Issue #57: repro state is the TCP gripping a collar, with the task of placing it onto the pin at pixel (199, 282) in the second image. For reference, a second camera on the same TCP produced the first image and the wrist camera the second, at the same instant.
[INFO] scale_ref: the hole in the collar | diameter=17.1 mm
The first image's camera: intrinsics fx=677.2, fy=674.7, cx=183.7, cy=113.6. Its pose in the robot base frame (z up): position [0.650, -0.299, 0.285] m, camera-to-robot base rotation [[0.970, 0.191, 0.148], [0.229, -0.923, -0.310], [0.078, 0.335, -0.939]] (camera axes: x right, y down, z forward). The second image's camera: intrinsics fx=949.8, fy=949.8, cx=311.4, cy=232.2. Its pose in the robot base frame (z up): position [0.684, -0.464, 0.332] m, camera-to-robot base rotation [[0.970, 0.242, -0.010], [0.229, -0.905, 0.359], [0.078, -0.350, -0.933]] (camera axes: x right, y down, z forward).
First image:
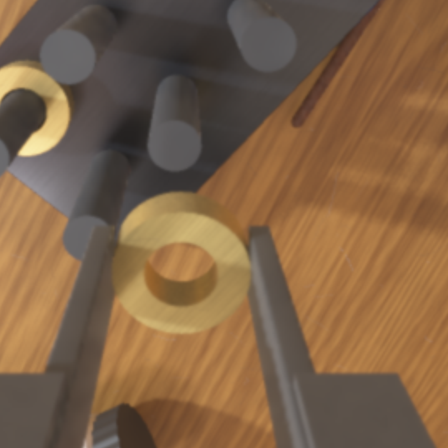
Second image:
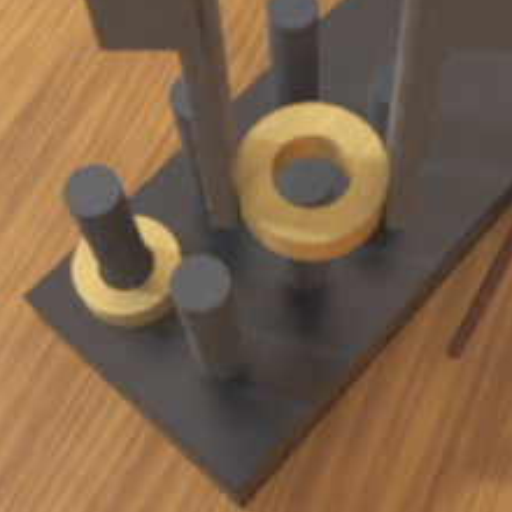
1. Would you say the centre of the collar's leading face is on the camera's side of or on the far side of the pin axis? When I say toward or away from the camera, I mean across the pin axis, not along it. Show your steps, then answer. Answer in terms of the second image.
The second image: leading end at [312, 192], pin at [199, 282]
The first image: leading end at [181, 250], pin at [88, 239]
Let g be the gap along the axis, d the offset away from the second image's camera, and s the offset to the right in the second image
s ≈ 28.3 mm
In the second image it looks 11.8 mm out along the axis: 0.39 g + 0.91 d - 0.15 s = 11.8
In the first image it looks -3.6 mm out along the axis: 0.46 g - 0.79 d - 0.4 s = -3.6
Solving: g = 27.1 mm, d = 6.0 mm
Answer: far side

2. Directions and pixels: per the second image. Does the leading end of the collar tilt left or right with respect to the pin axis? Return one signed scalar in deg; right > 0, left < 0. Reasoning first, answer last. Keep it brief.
Leading end at [312, 192]
10 mm back along its center line: [311, 172]
If it were straight, that would be at [311, 170]
The difference has a component of 0.6 px left
At about 4.78 px/mm, that's 0.6 / 4.78 = 0.1 mm
Its rear end leans asin(0.1 / 10) = 1° that way, so its leading end points right
Answer: 1

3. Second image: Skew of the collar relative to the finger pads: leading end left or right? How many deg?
0 degrees
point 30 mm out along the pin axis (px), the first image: [70, 294]
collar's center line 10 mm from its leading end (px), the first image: [181, 273]
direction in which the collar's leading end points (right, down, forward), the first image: [0.01, -0.32, 0.95]
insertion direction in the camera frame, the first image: [0.00, -0.27, 0.96]
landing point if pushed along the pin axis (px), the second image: [312, 243]
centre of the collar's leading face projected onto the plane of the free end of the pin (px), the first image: [182, 206]
